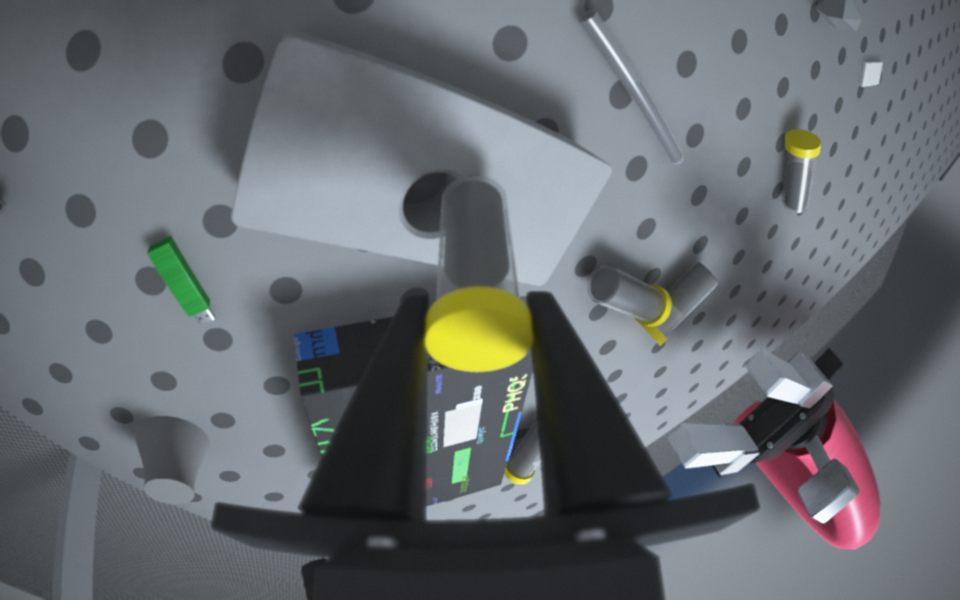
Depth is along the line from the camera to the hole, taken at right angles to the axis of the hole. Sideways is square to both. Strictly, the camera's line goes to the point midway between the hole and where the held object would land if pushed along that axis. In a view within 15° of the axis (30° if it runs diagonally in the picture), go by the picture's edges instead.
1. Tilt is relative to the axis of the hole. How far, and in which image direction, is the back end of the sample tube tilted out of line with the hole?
21° to the left

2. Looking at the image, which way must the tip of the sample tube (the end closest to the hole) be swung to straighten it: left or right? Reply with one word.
left

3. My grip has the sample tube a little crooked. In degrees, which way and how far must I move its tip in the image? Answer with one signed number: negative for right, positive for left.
21°

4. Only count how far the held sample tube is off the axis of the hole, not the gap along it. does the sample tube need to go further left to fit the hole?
yes
